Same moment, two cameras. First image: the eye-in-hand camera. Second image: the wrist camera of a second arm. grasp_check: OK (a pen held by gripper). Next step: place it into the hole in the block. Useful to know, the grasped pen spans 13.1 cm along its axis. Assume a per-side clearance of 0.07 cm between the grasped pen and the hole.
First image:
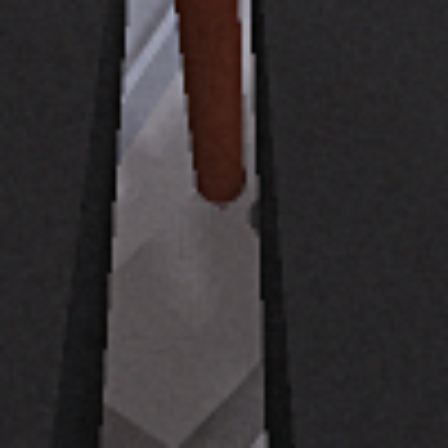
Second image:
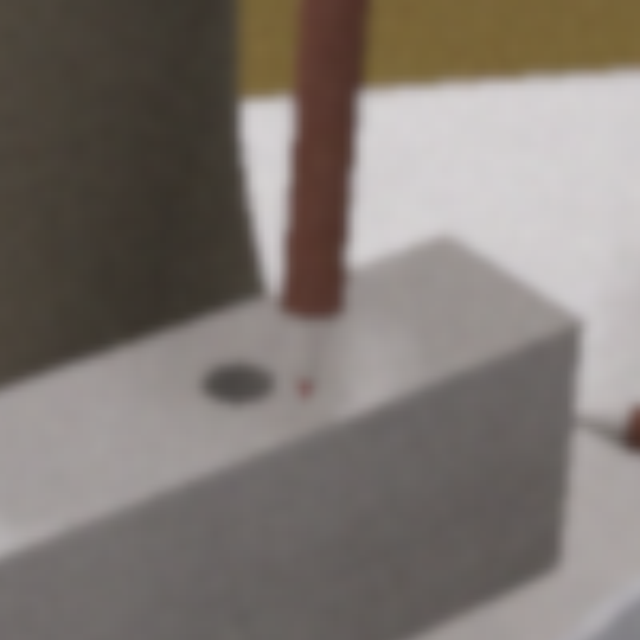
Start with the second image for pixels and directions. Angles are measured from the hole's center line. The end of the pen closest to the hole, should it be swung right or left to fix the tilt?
It should be swung right.

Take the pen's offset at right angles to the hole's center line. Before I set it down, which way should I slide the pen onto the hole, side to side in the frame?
Left

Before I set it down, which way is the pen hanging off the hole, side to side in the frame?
Right

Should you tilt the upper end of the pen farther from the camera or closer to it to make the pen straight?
closer

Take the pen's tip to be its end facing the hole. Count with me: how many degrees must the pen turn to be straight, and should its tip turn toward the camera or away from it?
8 degrees, away from the camera.

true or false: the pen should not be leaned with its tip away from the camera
false

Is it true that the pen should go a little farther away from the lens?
Yes

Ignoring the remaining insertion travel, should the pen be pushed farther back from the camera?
Yes.
